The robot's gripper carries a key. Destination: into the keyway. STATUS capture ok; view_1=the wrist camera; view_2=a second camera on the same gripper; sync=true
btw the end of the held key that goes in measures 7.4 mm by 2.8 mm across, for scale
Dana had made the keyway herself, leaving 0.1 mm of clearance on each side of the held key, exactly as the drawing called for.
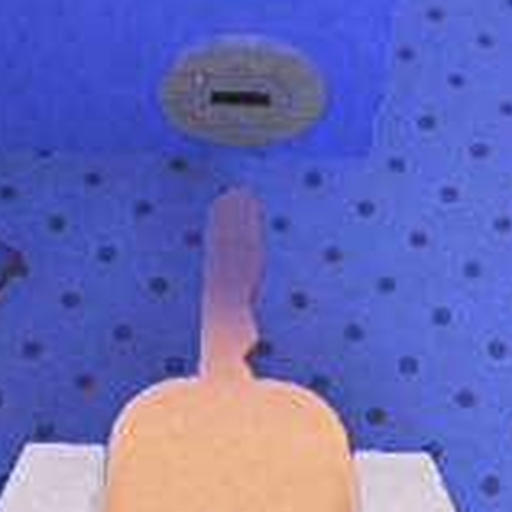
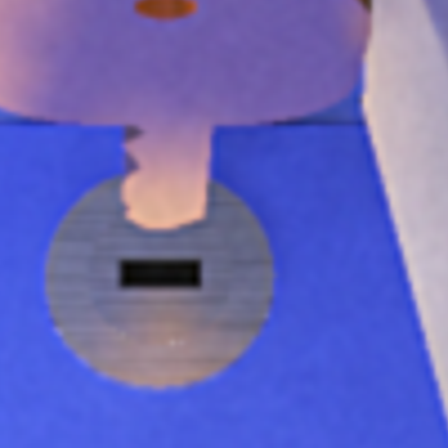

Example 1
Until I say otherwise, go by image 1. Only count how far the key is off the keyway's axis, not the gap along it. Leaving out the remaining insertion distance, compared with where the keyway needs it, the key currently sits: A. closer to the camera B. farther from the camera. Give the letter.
B
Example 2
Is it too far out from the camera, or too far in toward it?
Too far out from the camera, 0.9 mm.
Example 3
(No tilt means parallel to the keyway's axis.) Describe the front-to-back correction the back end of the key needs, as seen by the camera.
Leaning away from the camera
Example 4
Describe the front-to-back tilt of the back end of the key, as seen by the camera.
Leaning toward the camera
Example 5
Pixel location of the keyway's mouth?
[240, 98]
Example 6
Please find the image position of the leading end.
[238, 194]
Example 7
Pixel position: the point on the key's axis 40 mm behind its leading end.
[227, 494]
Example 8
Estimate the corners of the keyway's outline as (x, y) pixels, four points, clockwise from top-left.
[210, 90], [271, 92], [270, 106], [210, 104]
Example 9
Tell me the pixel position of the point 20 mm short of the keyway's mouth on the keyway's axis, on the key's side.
[237, 235]
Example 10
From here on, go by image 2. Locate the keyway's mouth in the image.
[159, 274]
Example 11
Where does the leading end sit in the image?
[159, 212]
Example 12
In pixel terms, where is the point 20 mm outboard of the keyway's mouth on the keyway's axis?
[158, 195]
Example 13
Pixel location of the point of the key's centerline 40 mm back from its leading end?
[164, 29]
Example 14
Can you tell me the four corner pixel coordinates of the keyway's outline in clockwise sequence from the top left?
[117, 258], [201, 258], [201, 290], [117, 290]
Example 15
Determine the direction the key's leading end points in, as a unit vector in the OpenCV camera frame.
[-0.01, 0.39, 0.92]
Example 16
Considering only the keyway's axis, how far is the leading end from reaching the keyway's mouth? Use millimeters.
13.6 mm
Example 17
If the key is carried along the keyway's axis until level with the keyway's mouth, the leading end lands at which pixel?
[159, 264]
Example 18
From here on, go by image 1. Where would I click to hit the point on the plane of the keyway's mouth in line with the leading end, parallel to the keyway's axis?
[240, 102]
